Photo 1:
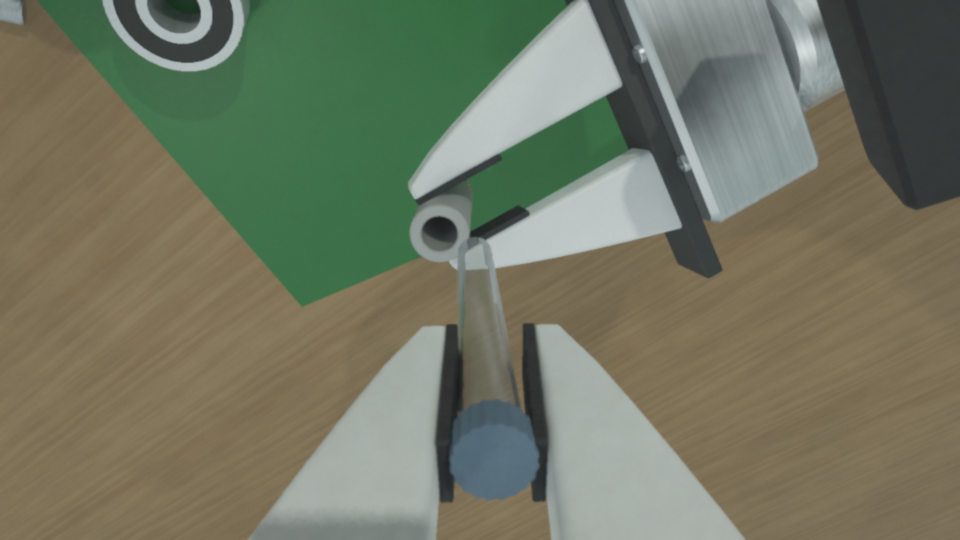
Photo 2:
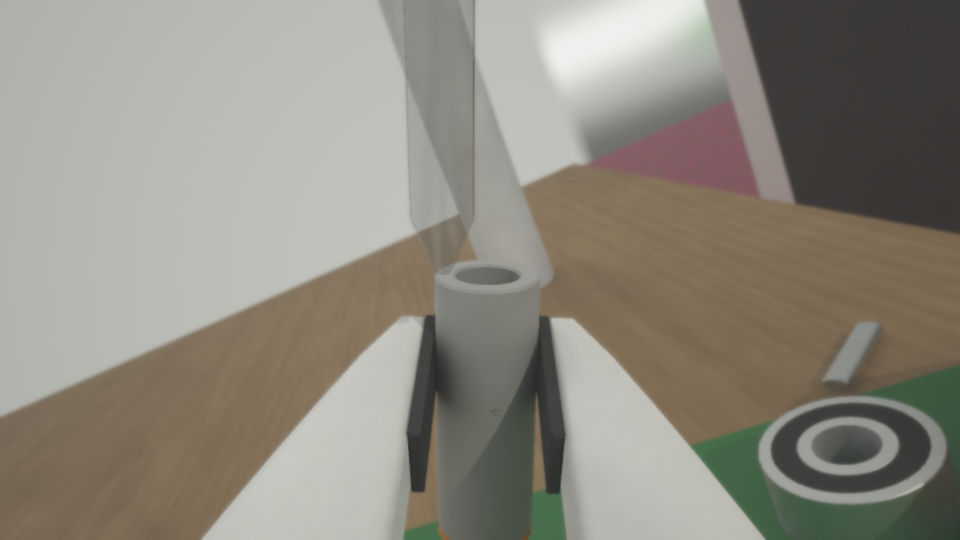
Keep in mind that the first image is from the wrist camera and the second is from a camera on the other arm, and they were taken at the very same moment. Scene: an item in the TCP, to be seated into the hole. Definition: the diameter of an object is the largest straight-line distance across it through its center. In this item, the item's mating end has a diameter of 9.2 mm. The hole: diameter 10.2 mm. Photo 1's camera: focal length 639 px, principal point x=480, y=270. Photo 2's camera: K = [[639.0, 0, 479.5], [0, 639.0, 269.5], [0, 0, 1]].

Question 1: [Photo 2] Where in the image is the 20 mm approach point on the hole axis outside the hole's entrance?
x=488, y=146

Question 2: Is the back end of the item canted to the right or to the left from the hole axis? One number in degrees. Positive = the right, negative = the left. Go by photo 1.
2

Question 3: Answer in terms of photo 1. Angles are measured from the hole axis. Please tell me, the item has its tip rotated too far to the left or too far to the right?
Too far to the left.

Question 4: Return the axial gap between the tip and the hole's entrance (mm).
3 mm

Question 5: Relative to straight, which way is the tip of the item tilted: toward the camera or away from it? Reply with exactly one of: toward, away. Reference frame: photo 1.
away

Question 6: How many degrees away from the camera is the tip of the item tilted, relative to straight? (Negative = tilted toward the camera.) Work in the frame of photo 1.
2°

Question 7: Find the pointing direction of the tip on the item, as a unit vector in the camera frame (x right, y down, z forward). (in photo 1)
[-0.03, -0.31, 0.95]

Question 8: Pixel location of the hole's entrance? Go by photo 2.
x=487, y=274

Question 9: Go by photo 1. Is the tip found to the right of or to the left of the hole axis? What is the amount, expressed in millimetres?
Right, 10 mm

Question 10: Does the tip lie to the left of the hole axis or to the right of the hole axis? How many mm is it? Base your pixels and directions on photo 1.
Right, 10 mm

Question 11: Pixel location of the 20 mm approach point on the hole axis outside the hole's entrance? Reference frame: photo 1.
x=433, y=256

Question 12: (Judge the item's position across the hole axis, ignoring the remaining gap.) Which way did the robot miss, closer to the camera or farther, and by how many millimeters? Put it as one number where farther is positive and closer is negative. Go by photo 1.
+1 mm

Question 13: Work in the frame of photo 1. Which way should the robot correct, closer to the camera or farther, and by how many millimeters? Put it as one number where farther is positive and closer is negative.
-1 mm

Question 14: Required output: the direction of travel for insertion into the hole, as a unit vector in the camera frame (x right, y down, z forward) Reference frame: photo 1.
[0.01, -0.34, 0.94]

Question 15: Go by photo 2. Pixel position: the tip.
x=443, y=272

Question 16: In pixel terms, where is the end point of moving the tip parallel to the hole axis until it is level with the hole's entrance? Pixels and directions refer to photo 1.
x=474, y=242

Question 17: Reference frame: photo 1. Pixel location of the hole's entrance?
x=439, y=234

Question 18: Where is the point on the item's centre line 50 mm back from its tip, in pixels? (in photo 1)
x=480, y=313

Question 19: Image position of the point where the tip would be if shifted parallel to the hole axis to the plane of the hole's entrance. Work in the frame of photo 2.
x=443, y=289

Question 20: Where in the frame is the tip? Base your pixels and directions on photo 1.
x=474, y=245

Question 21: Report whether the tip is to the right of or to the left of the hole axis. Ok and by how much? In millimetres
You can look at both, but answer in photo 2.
Left, 7 mm

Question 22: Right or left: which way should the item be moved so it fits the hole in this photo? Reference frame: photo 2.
right
